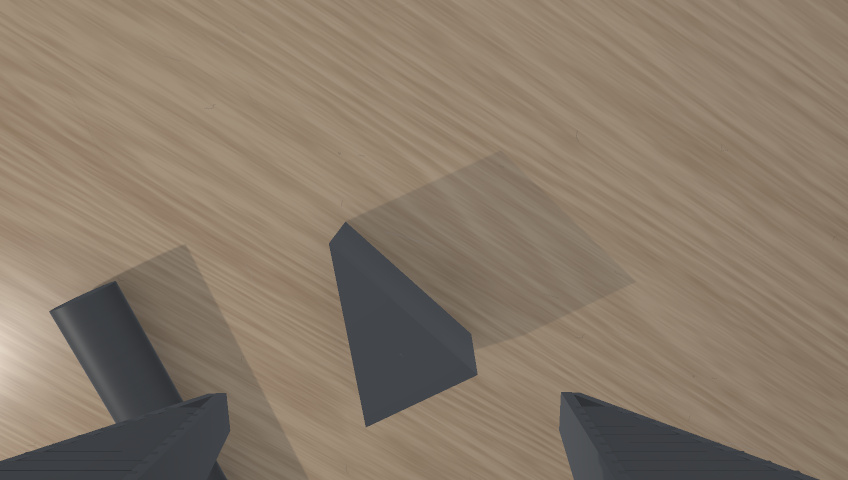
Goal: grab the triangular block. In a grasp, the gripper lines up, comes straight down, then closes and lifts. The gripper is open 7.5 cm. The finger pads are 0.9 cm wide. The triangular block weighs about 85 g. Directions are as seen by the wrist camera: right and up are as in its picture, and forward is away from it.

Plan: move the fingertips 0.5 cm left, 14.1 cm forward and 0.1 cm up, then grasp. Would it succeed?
Yes.

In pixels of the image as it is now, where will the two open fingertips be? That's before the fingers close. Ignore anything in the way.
(320, 319) and (477, 318)

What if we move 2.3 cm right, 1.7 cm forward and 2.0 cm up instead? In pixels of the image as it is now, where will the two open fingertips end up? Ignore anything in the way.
(339, 316) and (634, 314)

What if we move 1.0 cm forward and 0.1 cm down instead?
(241, 402) and (547, 401)
